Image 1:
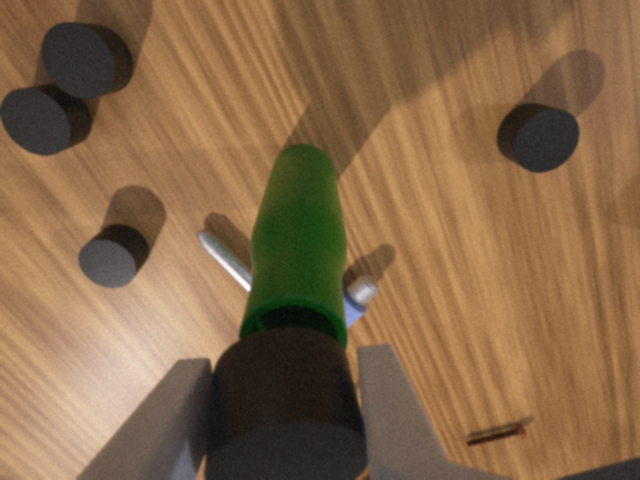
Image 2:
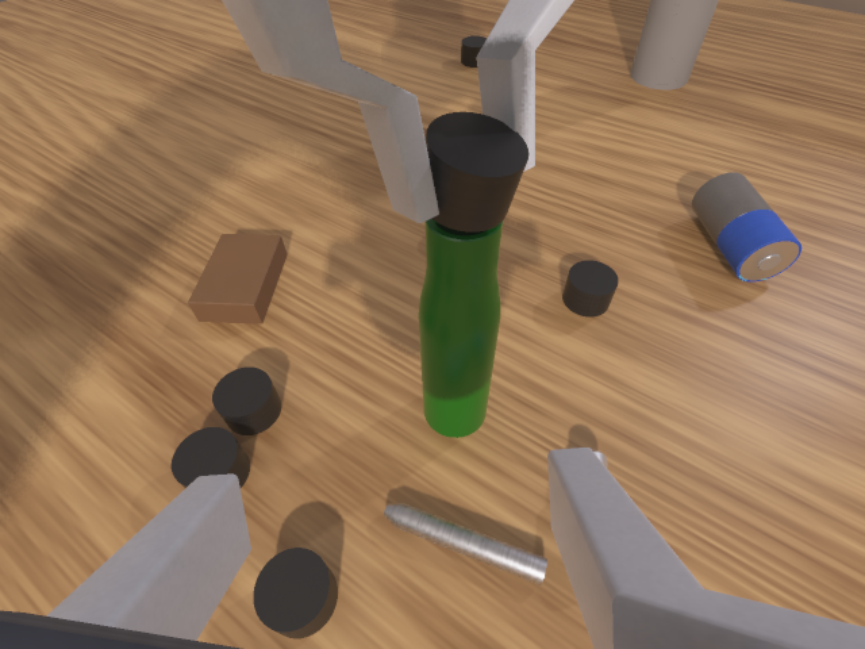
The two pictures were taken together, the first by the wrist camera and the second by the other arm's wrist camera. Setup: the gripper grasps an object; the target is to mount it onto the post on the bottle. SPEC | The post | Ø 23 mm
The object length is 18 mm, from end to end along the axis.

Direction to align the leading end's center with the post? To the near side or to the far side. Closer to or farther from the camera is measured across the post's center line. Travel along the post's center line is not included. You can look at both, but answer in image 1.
Near side
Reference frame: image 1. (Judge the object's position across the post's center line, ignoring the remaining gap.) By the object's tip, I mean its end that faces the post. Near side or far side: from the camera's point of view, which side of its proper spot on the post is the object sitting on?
Far side
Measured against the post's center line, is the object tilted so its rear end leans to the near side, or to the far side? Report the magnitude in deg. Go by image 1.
8° to the far side
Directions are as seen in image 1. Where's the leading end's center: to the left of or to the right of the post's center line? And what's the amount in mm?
1.8 mm left
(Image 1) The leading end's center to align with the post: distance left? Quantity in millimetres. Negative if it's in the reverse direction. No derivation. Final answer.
-1.8
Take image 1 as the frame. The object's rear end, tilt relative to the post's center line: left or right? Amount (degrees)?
8° right
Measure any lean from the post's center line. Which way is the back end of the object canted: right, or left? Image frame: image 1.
It's canted right.
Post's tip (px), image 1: (293, 342)
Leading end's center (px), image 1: (282, 372)
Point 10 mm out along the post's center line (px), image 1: (291, 378)
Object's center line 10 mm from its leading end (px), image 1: (286, 421)
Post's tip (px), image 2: (464, 214)
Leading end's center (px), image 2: (462, 199)
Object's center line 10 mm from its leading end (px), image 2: (470, 169)
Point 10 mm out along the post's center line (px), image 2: (465, 185)
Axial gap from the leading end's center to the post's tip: 7.2 mm
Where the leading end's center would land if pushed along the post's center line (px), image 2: (461, 219)
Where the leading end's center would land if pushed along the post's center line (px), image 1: (284, 347)
